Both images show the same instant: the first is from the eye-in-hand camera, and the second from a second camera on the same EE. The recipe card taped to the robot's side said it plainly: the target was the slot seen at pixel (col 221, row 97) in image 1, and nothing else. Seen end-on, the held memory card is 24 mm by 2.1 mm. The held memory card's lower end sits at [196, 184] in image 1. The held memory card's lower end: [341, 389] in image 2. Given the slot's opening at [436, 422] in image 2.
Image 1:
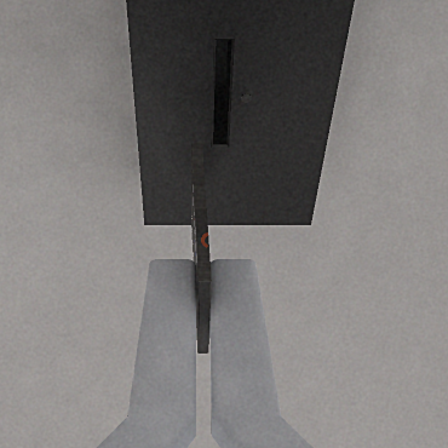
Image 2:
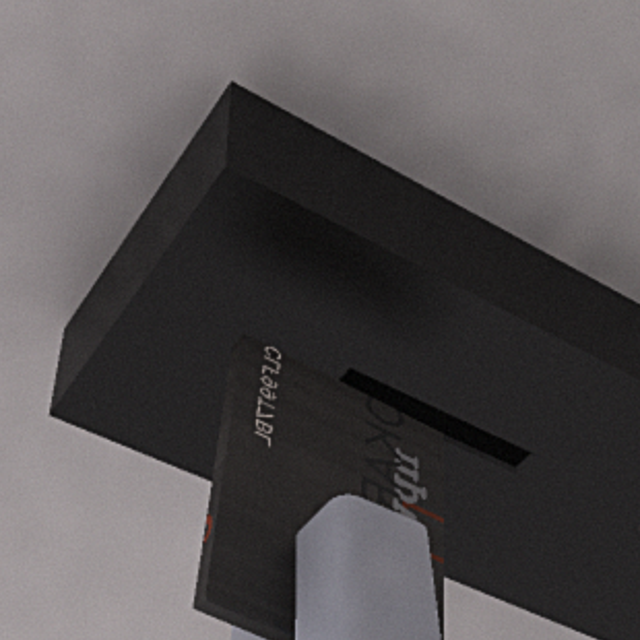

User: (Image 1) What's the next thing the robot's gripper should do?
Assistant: Tilt the held memory card's tail end 2.1° left and 3.2° to the near side, pivoting on its leading end. Move the held memory card 5.4 mm right and 15.9 mm to the near side. Then push it straight in.
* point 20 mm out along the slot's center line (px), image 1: [225, 168]
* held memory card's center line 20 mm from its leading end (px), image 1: [200, 264]
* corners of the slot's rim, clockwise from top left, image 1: [216, 41], [232, 41], [227, 146], [213, 146]
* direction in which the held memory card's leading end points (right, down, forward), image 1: [-0.04, -0.78, 0.62]
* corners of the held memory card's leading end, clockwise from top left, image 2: [243, 330], [444, 432], [432, 444], [233, 343]
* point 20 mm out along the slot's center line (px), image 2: [449, 565]
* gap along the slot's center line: 7.7 mm
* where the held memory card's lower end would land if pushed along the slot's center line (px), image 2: [340, 337]
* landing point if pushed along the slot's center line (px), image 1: [196, 159]
